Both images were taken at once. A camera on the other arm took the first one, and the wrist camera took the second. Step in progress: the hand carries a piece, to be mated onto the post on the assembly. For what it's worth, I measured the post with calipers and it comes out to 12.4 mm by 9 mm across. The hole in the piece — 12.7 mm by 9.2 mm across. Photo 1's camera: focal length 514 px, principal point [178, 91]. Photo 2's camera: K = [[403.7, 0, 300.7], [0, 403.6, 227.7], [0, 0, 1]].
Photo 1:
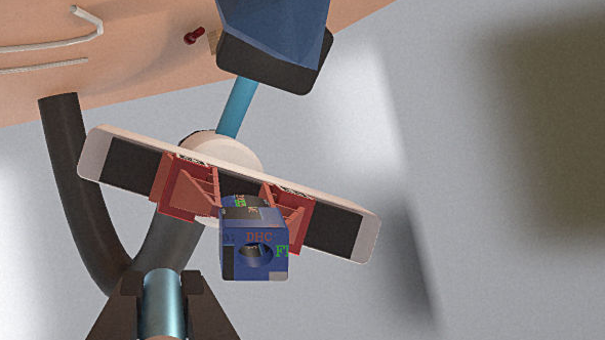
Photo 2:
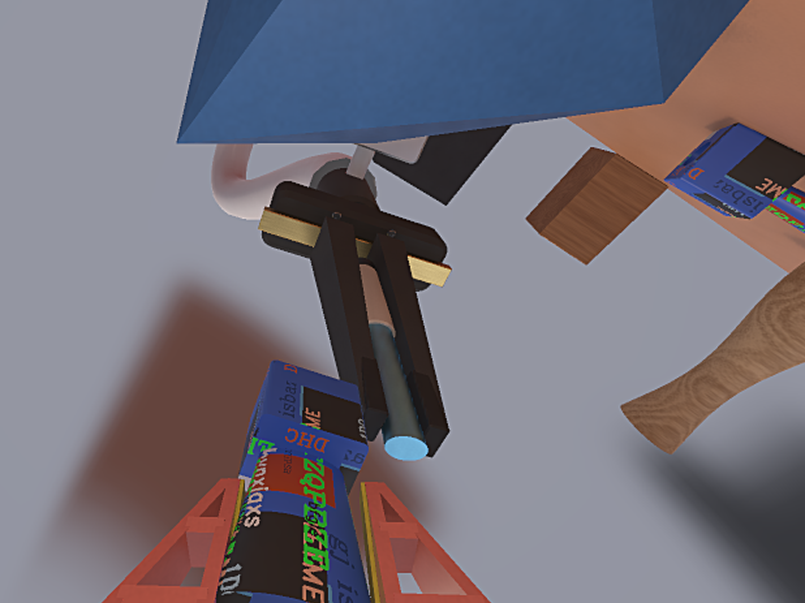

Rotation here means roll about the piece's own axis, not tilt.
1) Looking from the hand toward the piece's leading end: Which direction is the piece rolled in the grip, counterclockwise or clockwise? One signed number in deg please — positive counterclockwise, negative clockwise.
-18
